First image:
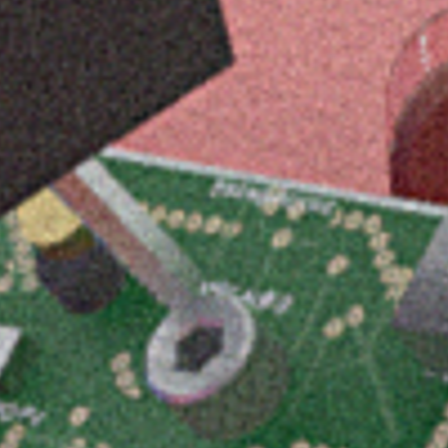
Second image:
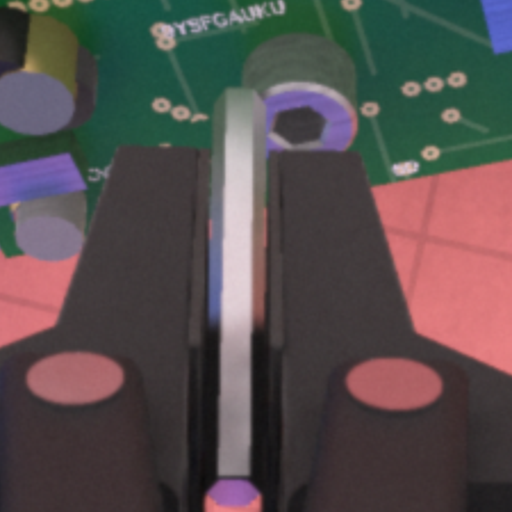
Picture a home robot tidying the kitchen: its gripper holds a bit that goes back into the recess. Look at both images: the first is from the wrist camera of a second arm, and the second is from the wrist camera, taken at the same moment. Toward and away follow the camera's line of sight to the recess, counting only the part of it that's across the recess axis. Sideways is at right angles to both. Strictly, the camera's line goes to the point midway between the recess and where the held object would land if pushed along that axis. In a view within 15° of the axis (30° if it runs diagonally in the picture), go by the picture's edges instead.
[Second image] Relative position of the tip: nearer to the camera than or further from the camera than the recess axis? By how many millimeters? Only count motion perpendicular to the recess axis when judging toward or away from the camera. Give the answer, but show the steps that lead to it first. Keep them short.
The second image: tip at (239, 103), recess at (299, 129)
The first image: tip at (181, 289), recess at (195, 345)
Let g be the gap along the axis, d the offset away from the second image's camera, and s the offset to the right in the second image
s ≈ -4.4 mm
In the second image it looks -1.9 mm out along the axis: 0.7 g + 0.71 d + 0.02 s = -1.9
In the first image it looks 2.0 mm across the axis (right is positive): -0.99 d + 0.15 s = 2.0
Solving: g = 0.1 mm, d = -2.7 mm
Final answer: 2.7 mm nearer

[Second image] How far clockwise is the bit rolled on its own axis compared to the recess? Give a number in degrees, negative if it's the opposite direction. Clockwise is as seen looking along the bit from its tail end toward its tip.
18

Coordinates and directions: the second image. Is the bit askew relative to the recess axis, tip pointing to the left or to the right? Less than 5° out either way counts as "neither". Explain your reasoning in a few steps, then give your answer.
Tip at (239, 103)
30 mm back along its center line: (234, 437)
If it were straight, that would be at (234, 437)
The difference has a component of 0.0 px to the left
At about 15.73 px/mm, that's 0.0 / 15.73 = 0.0 mm
Its tail end leans asin(0.0 / 30) = 0° that way
Final answer: neither
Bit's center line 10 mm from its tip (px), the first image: (106, 209)
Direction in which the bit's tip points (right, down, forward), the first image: [0.46, 0.42, 0.79]
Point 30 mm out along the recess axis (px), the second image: (302, 460)
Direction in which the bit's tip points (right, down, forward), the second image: [-0.01, -0.82, 0.57]
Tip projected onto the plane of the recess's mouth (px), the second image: (239, 101)
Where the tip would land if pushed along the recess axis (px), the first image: (183, 290)
